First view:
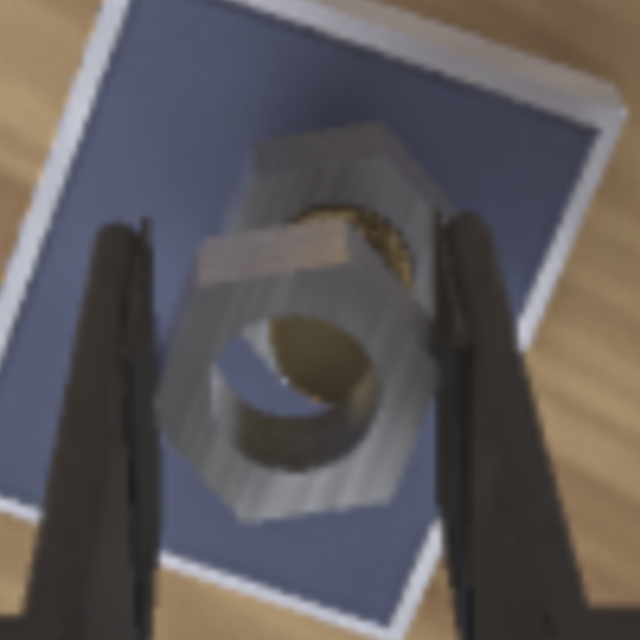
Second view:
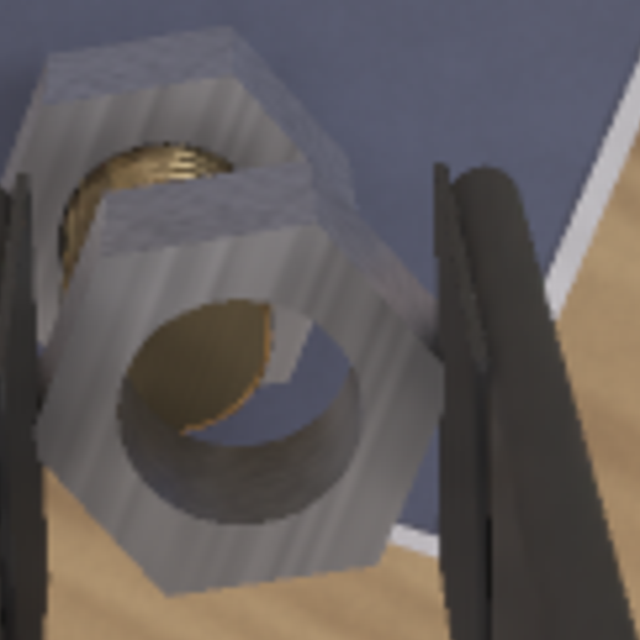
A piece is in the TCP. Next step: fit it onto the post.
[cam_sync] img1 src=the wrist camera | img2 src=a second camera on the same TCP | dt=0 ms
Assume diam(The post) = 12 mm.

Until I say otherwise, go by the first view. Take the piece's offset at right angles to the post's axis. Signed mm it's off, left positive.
3.9 mm
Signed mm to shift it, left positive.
-3.9 mm
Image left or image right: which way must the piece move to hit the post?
Image right
